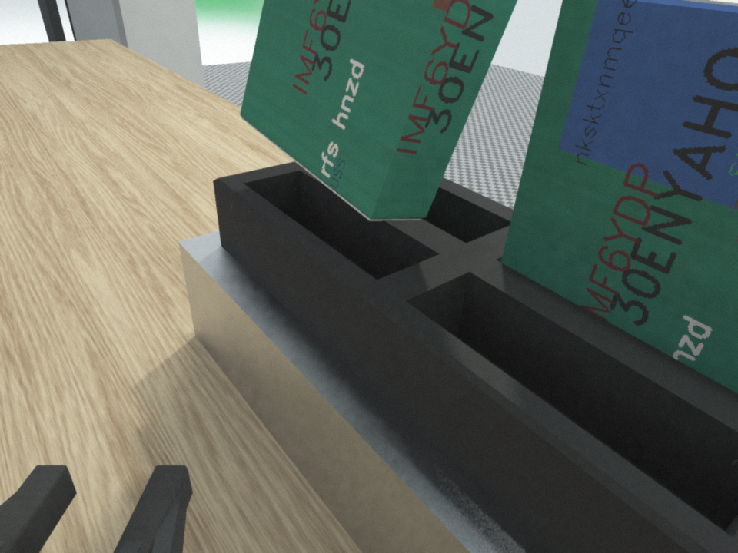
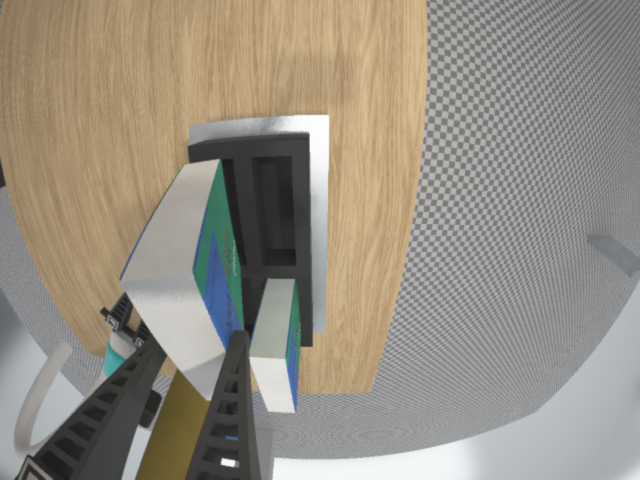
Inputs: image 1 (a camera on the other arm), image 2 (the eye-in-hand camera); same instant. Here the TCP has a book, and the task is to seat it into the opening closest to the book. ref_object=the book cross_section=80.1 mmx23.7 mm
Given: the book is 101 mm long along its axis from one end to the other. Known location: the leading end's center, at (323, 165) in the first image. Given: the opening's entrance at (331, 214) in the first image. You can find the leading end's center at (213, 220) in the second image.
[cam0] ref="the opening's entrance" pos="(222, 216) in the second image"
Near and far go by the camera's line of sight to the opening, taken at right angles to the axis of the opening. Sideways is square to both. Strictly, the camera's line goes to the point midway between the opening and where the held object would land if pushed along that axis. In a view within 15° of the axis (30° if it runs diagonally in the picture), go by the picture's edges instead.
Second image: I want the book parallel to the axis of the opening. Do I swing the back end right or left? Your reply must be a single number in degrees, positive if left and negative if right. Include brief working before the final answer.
Leading end at (213, 220)
50 mm back along its center line: (205, 269)
If it were straight, that would be at (179, 262)
The difference has a component of 25.8 px right
At about 1.99 px/mm, that's 25.8 / 1.99 = 13.0 mm
Its back end leans asin(13.0 / 50) = 15° that way, so its leading end points left
=> 15
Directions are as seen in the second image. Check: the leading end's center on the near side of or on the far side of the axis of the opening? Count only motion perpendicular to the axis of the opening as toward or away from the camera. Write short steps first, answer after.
The second image: leading end at (213, 220), opening at (222, 216)
The first image: leading end at (323, 165), opening at (331, 214)
Let g be the gap along the axis, d the offset away from the second image's camera, and s the offset to the right in the second image
s ≈ -3.5 mm
In the second image it looks 5.9 mm out along the axis: 0.52 g + 0.86 d + 0.02 s = 5.9
In the first image it looks 16.8 mm out along the axis: 0.89 g - 0.44 d - 0.08 s = 16.8
Solving: g = 16.9 mm, d = -3.3 mm
=> near side
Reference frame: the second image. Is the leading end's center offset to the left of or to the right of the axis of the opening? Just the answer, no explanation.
left
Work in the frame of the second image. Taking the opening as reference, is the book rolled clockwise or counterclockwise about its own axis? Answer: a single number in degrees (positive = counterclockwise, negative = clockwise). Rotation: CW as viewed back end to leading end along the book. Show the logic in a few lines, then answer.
Across its leading end, its midline runs from (197, 222) to (229, 218)
Matched to the opening, that would run from (197, 222) to (229, 218)
So it's rolled about 0°
=> 0
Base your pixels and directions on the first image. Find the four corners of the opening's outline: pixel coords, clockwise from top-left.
(243, 183), (299, 170), (439, 254), (376, 280)
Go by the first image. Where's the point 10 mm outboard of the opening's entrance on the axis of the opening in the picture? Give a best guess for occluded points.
(331, 188)
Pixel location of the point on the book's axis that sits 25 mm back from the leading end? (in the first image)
(345, 93)
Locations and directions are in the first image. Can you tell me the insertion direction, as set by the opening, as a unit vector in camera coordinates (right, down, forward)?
[-0.05, 0.83, 0.55]
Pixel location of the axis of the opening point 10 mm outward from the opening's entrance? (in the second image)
(217, 222)
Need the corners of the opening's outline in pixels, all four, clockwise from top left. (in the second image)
(197, 161), (233, 158), (247, 265), (216, 264)
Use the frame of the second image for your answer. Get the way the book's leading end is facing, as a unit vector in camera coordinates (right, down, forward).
[-0.27, -0.55, 0.79]
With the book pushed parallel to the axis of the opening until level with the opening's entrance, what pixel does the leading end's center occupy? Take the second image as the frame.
(221, 210)
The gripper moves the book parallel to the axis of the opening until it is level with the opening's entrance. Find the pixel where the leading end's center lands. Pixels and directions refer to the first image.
(323, 210)
